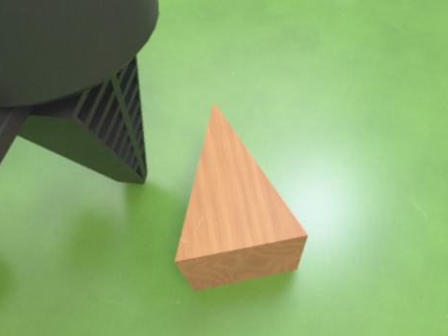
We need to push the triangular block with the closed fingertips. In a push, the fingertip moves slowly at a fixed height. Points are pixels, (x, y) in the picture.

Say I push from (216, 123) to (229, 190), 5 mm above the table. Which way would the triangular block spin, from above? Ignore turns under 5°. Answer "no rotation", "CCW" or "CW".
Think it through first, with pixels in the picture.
In the picture, it goes mostly down.
The center of mass is at (234, 214). Projected to the push's height, it's at (236, 229).
The push's line passes through the center of mass.
Pushing down, through the center of mass, slides it with almost no turn.
Answer: no rotation
